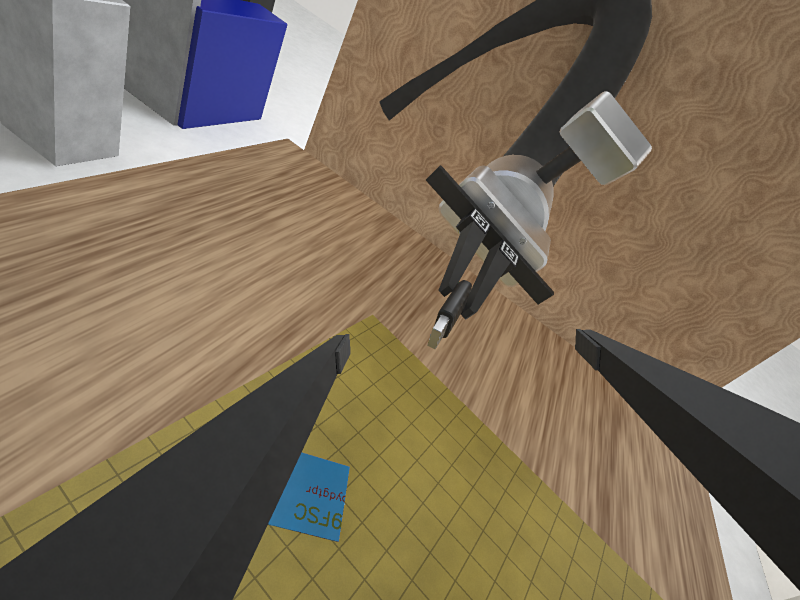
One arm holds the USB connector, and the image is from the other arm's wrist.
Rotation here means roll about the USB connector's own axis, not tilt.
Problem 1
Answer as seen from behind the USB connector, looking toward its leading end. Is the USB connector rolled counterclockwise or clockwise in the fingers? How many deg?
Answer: Clockwise, 29°
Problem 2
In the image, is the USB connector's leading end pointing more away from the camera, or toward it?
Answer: Toward
